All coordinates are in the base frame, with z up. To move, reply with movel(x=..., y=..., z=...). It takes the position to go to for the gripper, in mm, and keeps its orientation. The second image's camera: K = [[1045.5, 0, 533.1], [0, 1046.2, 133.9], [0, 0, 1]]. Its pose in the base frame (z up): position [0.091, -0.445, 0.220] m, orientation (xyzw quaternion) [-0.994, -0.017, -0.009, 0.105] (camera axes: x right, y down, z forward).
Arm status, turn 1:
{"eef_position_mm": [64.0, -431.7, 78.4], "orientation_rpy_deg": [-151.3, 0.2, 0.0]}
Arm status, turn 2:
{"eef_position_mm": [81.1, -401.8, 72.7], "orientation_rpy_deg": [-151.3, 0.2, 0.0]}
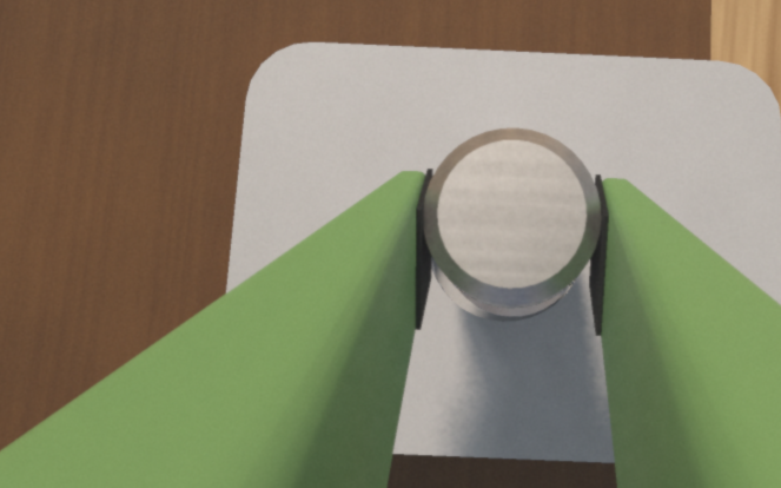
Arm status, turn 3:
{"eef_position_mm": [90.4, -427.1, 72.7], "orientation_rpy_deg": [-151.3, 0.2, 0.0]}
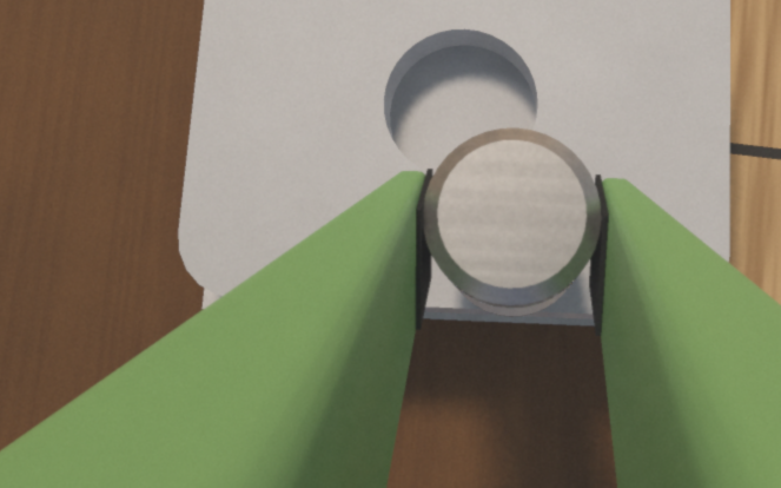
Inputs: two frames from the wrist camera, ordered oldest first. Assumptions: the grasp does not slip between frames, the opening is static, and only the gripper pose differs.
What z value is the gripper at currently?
72.7
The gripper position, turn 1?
[64.0, -431.7, 78.4]
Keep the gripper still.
movel(x=90.4, y=-427.1, z=72.7)
